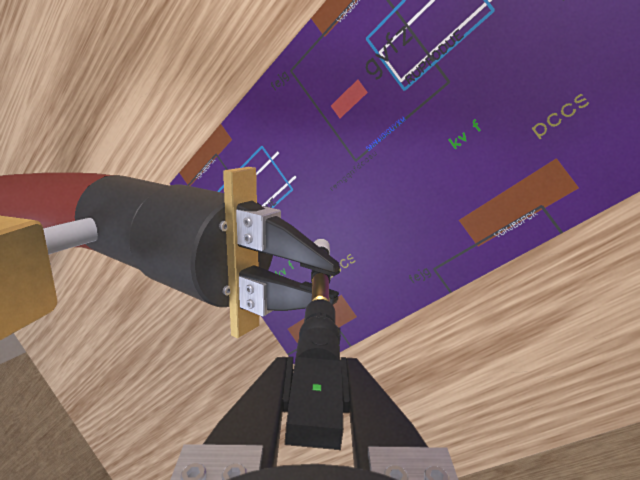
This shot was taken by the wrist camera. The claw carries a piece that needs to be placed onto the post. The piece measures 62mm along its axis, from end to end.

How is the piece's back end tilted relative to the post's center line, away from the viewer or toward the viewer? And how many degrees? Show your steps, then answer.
Leading end at (320, 312)
50 mm back along its center line: (315, 403)
If it were straight, that would be at (319, 406)
The difference has a component of 2.9 px toward the viewer
At about 3.04 px/mm, that's 2.9 / 3.04 = 1.0 mm
Its back end leans asin(1.0 / 50) = 1° that way, so its leading end points away from the viewer
=> Toward, 1°
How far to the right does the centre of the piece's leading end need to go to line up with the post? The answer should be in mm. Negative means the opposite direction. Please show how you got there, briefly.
Leading end at (320, 312), post at (320, 305)
Gap along the axis ≈ 5.4 mm
Pushed straight on, it lands at (320, 305)
Its miss has a component of 0.1 px to the right
Scale that way ≈ 2.55 px/mm
Offset = 0.1 / 2.55 = 0.0 mm
=> 0.0
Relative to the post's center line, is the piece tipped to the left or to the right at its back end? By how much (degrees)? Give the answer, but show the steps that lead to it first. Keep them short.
Leading end at (320, 312)
50 mm back along its center line: (315, 403)
If it were straight, that would be at (319, 406)
The difference has a component of 3.6 px to the left
At about 3.76 px/mm, that's 3.6 / 3.76 = 1.0 mm
Its back end leans asin(1.0 / 50) = 1° that way, so its leading end points to the right
=> Left, 1°
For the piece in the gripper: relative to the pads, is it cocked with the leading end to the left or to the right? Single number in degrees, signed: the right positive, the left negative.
1
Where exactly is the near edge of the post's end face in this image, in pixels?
(320, 298)
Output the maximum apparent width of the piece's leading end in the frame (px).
30 px
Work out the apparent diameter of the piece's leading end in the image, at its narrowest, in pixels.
27 px
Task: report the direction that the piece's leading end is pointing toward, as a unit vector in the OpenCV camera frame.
[0.03, -0.32, 0.95]
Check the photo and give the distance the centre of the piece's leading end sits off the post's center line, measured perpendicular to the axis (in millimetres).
0.1 mm
